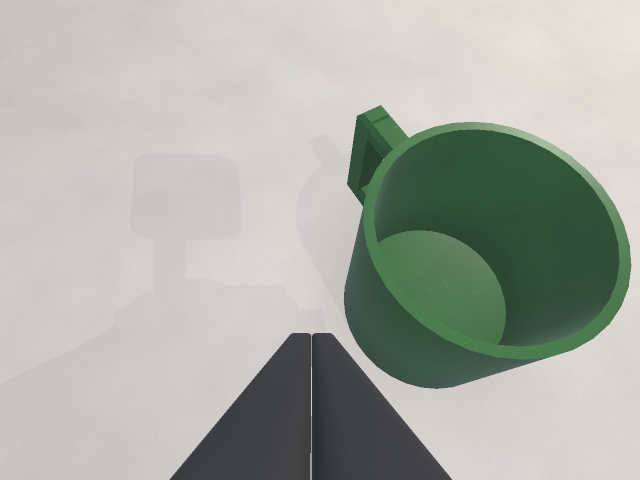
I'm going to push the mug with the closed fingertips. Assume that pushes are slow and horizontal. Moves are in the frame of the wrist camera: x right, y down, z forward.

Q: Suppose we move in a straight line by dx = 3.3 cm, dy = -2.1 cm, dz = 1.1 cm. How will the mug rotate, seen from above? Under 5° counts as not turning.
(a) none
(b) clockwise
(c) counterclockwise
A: a
